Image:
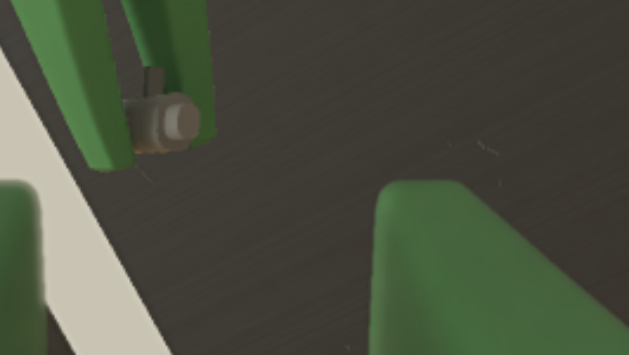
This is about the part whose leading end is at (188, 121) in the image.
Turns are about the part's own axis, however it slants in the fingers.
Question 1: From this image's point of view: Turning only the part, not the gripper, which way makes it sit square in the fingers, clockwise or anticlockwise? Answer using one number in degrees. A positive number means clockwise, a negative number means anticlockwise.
-20.9
